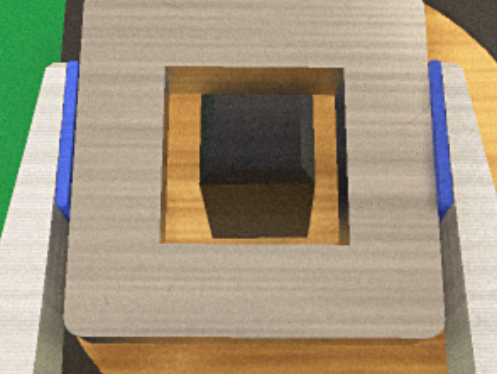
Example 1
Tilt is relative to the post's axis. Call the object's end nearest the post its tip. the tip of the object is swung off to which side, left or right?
left

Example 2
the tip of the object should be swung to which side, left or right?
right

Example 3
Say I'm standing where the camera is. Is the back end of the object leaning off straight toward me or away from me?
Toward

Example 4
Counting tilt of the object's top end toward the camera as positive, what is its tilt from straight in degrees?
3.4°

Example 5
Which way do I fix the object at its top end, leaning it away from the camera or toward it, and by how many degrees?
Away from the camera, 3.4°

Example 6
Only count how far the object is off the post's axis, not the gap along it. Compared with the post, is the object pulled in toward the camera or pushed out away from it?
Pulled in

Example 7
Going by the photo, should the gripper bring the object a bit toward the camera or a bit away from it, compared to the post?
A bit away from the camera, 12 mm.

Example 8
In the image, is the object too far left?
Yes
